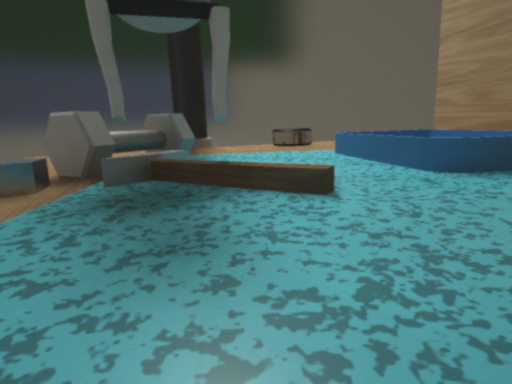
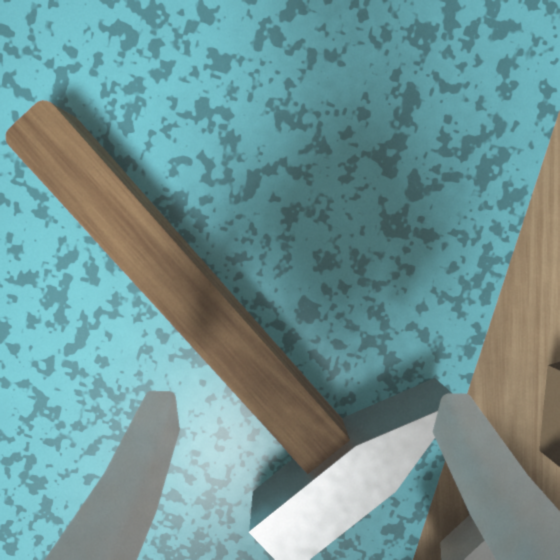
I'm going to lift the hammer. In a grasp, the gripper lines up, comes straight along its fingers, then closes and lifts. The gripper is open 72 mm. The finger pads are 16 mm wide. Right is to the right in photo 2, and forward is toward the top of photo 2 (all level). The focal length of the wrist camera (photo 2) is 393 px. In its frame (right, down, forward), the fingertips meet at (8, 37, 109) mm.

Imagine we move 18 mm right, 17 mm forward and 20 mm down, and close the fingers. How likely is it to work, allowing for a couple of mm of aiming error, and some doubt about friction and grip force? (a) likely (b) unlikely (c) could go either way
b

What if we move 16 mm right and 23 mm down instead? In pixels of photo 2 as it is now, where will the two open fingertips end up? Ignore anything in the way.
(243, 381) and (456, 383)

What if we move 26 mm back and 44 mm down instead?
(207, 425) and (388, 426)

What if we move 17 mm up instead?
(159, 446) and (466, 448)
